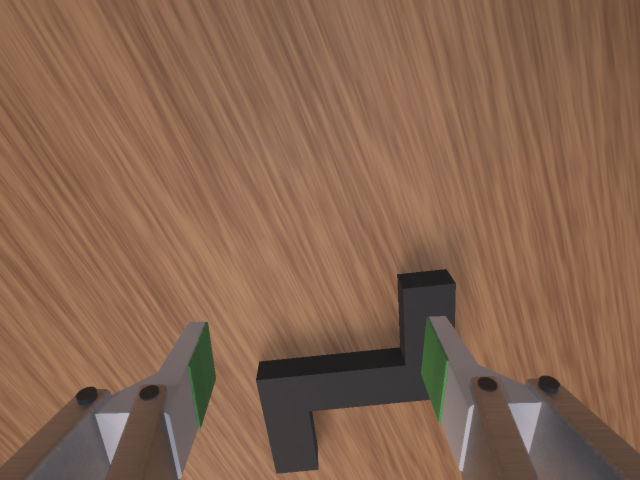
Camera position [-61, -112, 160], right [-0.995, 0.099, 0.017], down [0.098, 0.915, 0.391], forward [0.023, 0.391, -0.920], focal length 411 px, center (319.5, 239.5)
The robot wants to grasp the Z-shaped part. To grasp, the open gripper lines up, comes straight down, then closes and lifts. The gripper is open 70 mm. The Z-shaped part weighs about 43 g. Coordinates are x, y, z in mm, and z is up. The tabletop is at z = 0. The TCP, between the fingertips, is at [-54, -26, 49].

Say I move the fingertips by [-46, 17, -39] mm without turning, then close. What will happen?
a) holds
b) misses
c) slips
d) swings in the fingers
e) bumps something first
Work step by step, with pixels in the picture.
Open fingertips: [345, 315] and [507, 311]
Their height above the table: 10 mm
Way in: clear.
The fingers overlap it by 3 mm from their tips.
Width at the pads: 23 mm
Once gripped, the pads press on it head-on.
Weight: about 43 g
Center of mass: [354, 379], 48 mm horizontally from the middle of where it's gripped
The pads can hold that.
Answer: a
